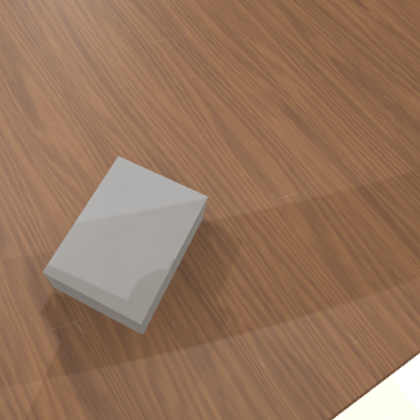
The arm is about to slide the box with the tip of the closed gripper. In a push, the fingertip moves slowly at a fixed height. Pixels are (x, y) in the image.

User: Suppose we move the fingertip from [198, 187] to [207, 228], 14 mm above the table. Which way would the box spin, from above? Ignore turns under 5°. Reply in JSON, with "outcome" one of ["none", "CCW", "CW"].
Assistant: {"outcome": "CW"}
